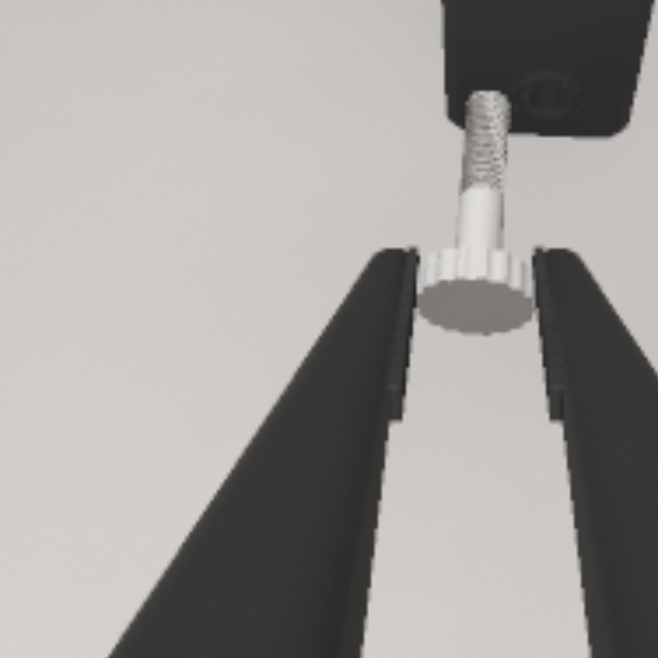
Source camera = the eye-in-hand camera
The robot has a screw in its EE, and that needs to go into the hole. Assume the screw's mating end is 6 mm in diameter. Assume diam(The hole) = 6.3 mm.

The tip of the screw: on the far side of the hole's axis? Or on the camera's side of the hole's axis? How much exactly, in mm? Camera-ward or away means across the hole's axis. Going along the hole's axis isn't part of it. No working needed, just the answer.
Camera's side, 0.1 mm
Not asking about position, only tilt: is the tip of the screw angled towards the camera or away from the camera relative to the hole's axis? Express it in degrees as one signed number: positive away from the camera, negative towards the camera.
0.5
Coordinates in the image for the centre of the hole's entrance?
[548, 100]
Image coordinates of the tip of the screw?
[488, 103]
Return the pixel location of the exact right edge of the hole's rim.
[570, 101]
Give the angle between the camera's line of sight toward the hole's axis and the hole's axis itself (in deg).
50.7°
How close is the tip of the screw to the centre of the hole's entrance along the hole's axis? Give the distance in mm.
1.1 mm
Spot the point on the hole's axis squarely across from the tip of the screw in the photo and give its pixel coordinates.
[548, 106]
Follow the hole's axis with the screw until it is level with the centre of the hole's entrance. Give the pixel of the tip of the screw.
[488, 97]
